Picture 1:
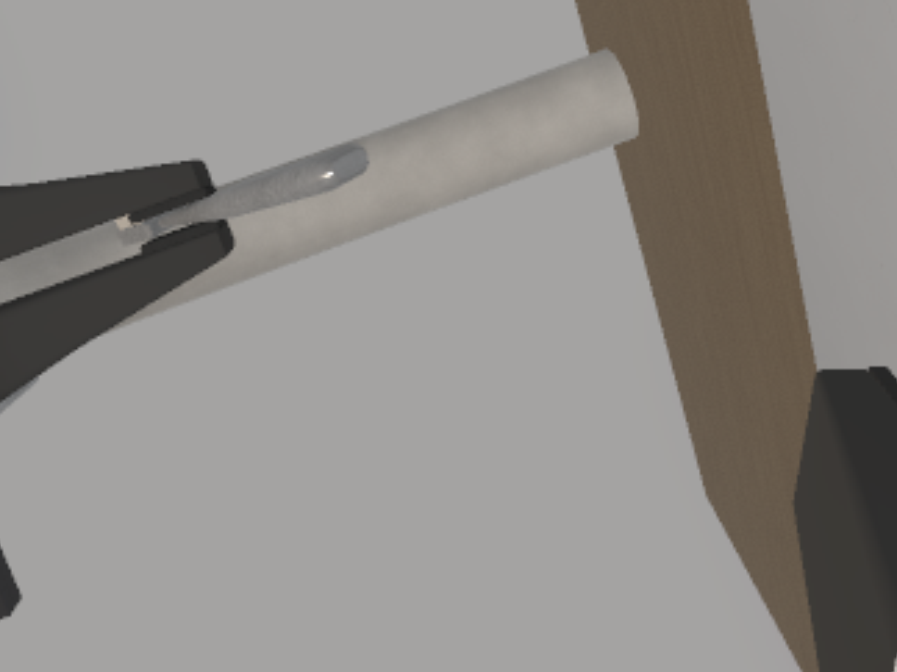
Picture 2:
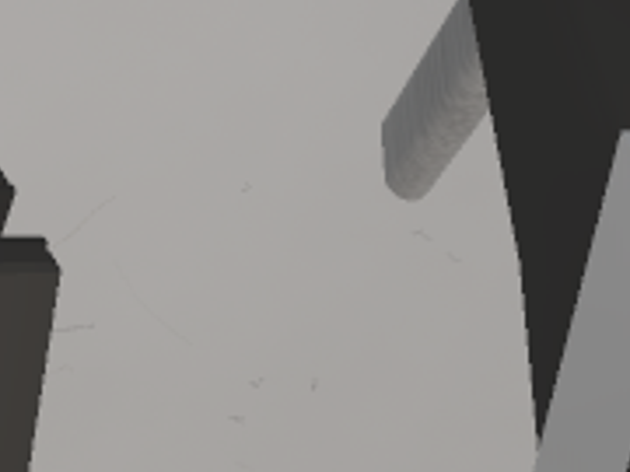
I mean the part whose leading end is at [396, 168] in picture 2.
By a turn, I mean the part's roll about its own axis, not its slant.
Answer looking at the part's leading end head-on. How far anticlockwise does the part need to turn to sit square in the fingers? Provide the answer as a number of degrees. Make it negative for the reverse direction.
-7
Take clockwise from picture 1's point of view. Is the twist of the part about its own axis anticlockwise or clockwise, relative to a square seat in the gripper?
Anticlockwise
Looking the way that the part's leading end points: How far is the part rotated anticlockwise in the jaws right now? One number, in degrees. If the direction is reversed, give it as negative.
-7
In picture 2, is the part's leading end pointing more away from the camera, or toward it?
Away
